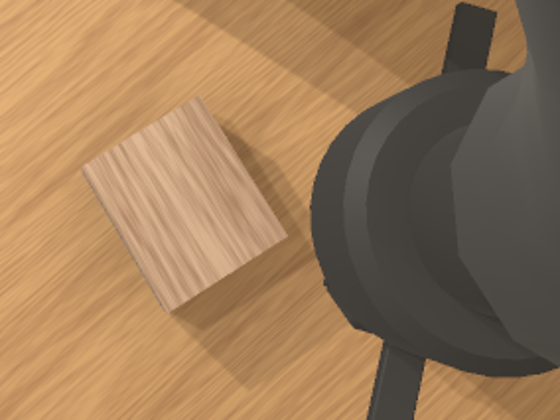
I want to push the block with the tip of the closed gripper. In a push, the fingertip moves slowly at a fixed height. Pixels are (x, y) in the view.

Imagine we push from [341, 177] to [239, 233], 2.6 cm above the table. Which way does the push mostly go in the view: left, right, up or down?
left

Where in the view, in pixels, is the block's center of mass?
[180, 202]

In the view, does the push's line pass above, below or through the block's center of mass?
Below it

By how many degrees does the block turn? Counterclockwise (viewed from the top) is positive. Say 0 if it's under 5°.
-27
